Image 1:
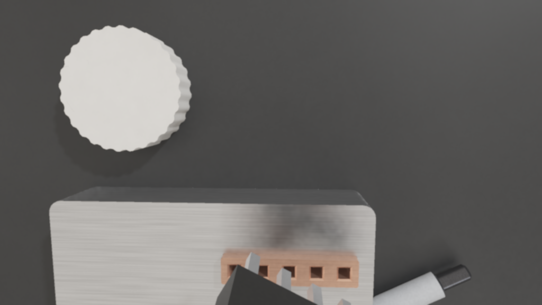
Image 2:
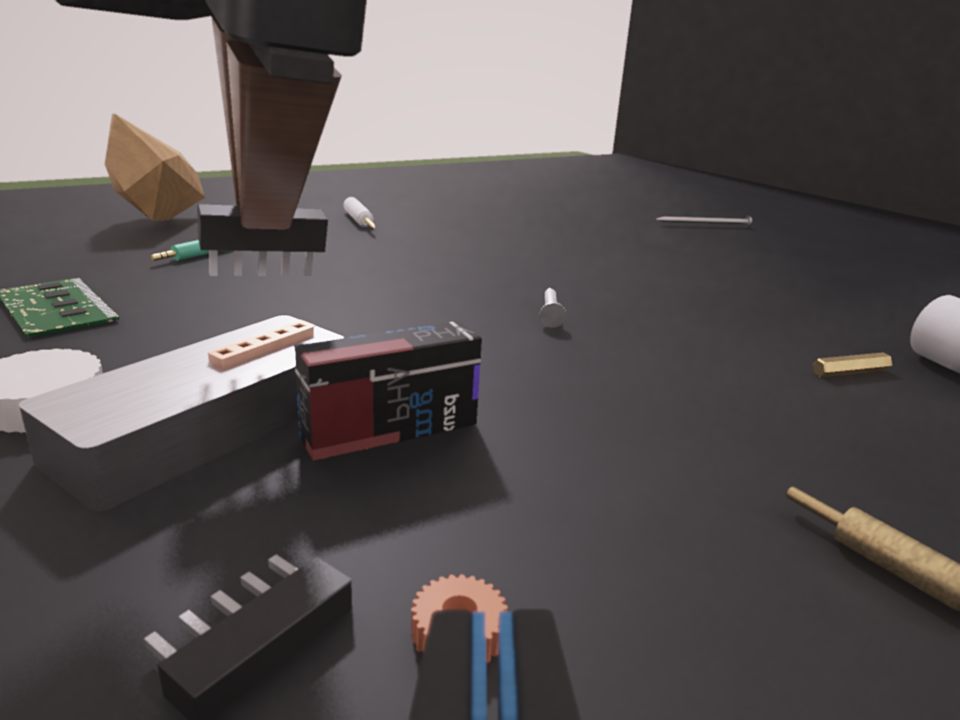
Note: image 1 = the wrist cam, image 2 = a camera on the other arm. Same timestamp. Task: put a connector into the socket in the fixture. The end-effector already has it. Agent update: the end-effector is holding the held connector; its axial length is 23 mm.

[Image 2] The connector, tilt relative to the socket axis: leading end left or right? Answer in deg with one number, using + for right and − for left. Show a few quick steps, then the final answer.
Leading end at (261,274)
10 mm back along its center line: (262,248)
If it were straight, that would be at (259,246)
The difference has a component of 3.2 px right
At about 3.02 px/mm, that's 3.2 / 3.02 = 1.1 mm
Its tail end leans asin(1.1 / 10) = 6° that way, so its leading end points left
Answer: -6

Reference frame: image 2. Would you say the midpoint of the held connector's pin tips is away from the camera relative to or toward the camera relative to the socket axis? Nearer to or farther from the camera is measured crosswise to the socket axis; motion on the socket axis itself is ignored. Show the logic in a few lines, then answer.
Image 2: leading end at (261,274), socket at (263,338)
Image 1: leading end at (314,289), socket at (289,272)
Let g be the gap along the axis, d the offset away from image 2's camera, and s the offset to the right in image 2
s ≈ 1.0 mm
In image 2 it looks 22.4 mm out along the axis: 0.92 g + 0.39 d = 22.4
In image 1 it looks 3.5 mm out along the axis: 0.43 g - 0.72 d + 0.54 s = 3.5
Solving: g = 20.8 mm, d = 8.3 mm
Answer: Away

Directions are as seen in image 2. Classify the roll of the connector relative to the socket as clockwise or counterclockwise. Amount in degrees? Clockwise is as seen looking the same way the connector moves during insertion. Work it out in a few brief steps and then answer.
Across its leading end, its midline runs from (209,274) to (310,274)
Matched to the socket, that would run from (219,285) to (299,264)
So it's rolled about 29° clockwise
Answer: Clockwise, 29 deg

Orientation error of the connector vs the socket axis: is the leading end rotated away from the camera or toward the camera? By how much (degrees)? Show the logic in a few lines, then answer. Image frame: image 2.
If it were straight, the connector would be seen about 72° from end-on
It's seen about 63° from end-on
Its tail end leans 72 - 63 = 9° toward the camera, so its leading end points away from the camera
Answer: Away, 9 deg
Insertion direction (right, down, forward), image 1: [0.05, -0.12, 0.99]
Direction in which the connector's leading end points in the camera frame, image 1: [0.06, -0.30, 0.95]
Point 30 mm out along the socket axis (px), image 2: (257,255)
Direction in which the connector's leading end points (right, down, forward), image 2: [-0.20, 0.84, 0.51]
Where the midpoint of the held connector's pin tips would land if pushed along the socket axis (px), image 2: (265,329)
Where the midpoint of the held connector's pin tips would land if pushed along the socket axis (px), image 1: (309,253)
